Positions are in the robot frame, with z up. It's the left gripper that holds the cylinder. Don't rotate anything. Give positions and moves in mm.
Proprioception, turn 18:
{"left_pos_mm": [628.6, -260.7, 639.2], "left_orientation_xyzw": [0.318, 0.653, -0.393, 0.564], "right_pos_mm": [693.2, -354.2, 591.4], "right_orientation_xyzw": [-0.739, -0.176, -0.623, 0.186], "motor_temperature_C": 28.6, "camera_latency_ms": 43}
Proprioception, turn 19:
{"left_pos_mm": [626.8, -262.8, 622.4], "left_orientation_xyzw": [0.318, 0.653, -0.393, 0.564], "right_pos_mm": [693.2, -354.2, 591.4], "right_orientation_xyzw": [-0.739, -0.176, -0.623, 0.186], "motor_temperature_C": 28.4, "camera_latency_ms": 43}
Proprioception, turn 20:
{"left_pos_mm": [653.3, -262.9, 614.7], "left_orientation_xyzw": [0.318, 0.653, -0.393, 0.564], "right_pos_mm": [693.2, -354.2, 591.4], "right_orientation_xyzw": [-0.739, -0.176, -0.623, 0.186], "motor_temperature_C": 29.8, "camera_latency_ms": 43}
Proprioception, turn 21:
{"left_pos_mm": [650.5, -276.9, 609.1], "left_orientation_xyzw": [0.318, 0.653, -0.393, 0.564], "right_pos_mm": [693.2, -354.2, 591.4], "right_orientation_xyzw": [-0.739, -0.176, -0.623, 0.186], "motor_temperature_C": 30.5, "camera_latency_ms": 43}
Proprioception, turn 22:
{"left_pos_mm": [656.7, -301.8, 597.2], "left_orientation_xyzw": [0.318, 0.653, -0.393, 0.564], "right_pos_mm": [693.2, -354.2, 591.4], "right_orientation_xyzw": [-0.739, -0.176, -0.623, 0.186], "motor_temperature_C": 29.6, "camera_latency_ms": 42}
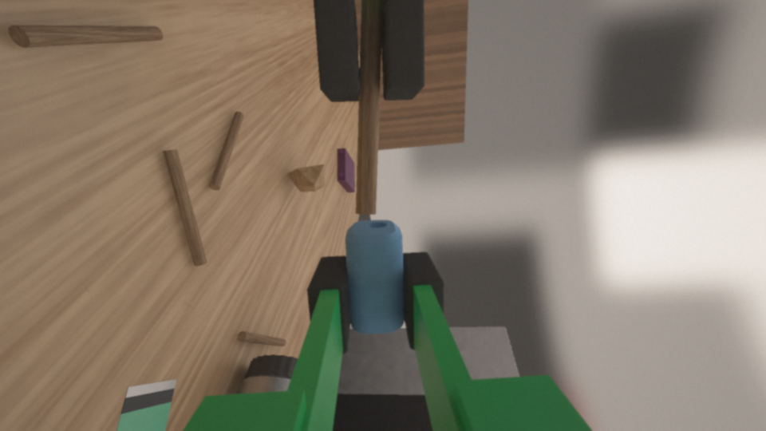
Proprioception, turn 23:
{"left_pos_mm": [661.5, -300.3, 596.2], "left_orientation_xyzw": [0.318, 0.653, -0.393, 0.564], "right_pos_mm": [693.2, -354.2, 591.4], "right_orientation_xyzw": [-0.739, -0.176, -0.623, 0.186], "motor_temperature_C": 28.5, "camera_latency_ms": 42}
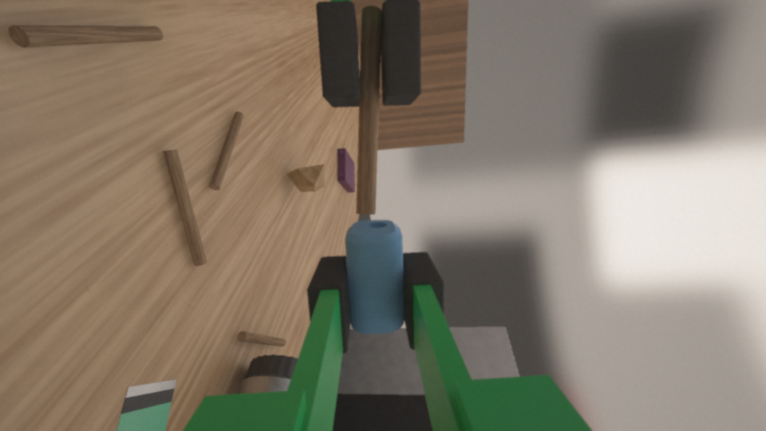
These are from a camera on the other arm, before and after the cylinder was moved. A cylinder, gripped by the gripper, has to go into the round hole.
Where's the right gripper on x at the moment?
693.2 mm
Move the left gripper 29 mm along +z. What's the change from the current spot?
[0.0, 0.0, 29.0]
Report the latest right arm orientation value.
[-0.739, -0.176, -0.623, 0.186]
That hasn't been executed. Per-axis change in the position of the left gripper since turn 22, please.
[4.8, 1.5, -1.0]
